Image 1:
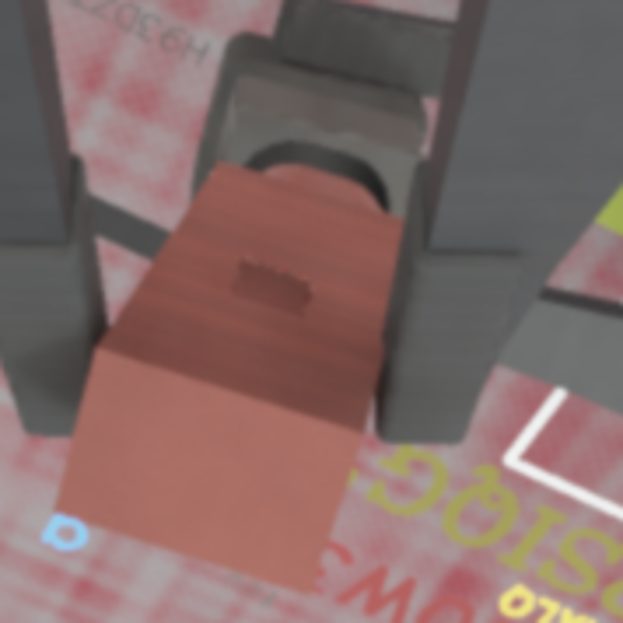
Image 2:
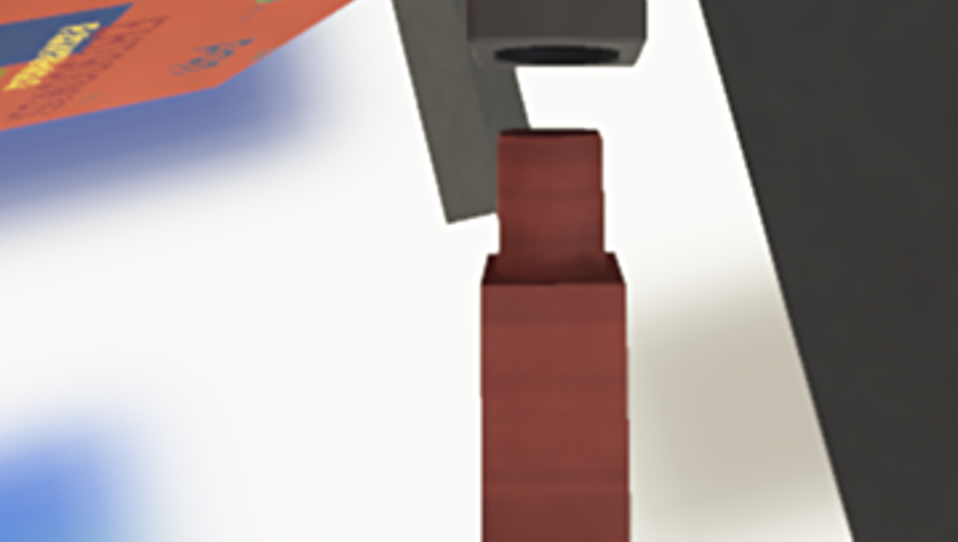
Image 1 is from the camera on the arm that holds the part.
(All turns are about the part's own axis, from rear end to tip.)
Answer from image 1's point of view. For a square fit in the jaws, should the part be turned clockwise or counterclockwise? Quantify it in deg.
15° counterclockwise

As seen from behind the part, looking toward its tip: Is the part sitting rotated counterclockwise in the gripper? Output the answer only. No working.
No

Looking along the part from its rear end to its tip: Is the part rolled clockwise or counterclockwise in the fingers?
Clockwise
